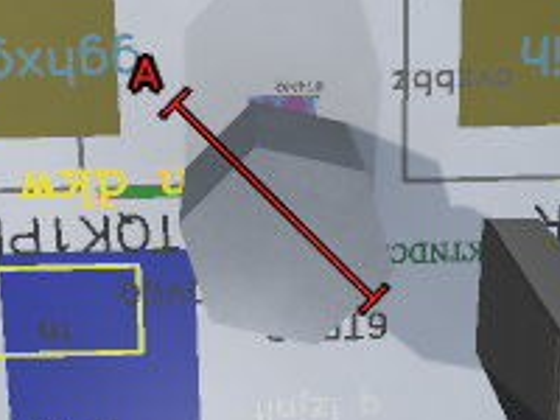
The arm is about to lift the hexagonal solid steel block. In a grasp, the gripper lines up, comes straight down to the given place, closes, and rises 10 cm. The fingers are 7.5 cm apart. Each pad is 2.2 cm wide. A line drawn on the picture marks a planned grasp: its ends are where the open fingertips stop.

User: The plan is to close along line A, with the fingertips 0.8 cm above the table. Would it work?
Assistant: Yes.
